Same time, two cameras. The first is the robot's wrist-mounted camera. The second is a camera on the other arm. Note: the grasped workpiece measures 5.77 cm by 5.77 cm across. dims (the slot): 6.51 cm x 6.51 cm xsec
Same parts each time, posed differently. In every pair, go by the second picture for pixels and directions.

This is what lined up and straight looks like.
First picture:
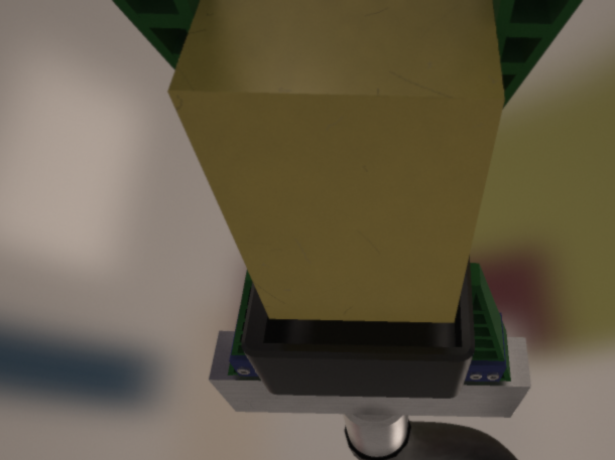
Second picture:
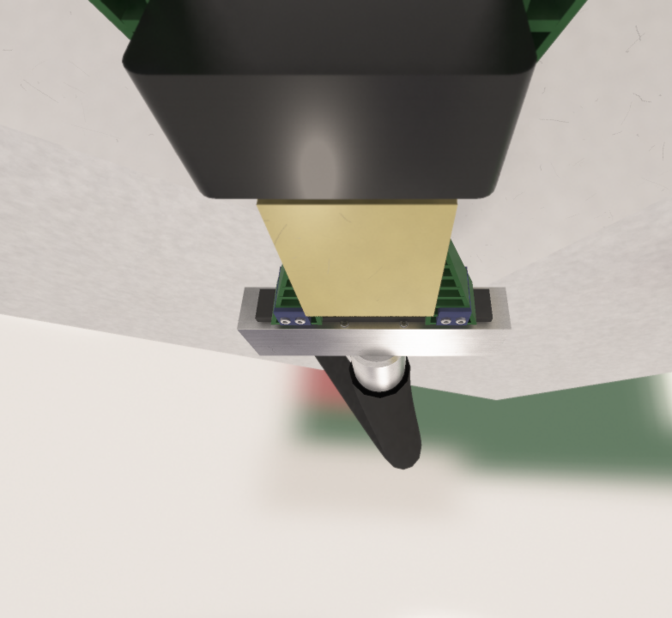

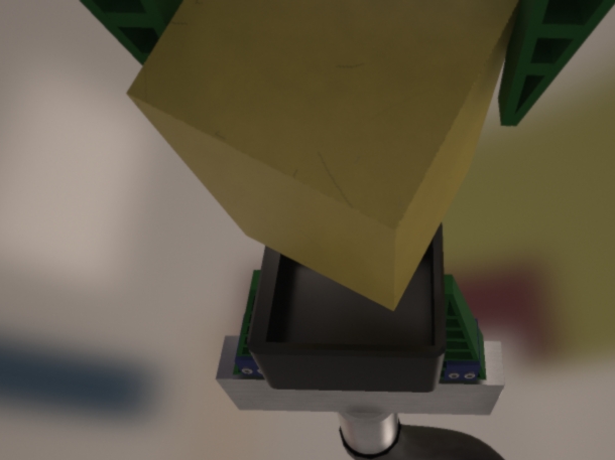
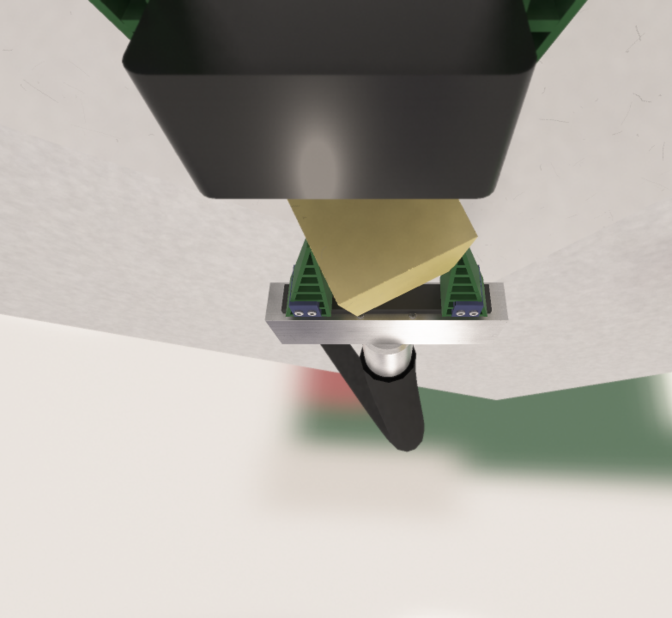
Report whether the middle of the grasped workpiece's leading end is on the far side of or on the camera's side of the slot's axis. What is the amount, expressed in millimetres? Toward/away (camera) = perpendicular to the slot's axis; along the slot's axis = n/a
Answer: 4 mm to the camera's side
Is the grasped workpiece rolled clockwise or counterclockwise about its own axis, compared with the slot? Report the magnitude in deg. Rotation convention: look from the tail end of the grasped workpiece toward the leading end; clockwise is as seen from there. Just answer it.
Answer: 26 degrees clockwise
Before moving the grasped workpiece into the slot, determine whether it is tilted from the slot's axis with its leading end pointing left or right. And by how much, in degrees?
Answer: 2 degrees left
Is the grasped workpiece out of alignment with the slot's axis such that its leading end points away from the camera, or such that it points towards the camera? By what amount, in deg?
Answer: 22 degrees towards
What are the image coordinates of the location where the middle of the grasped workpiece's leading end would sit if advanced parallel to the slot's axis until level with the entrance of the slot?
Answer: (369, 117)
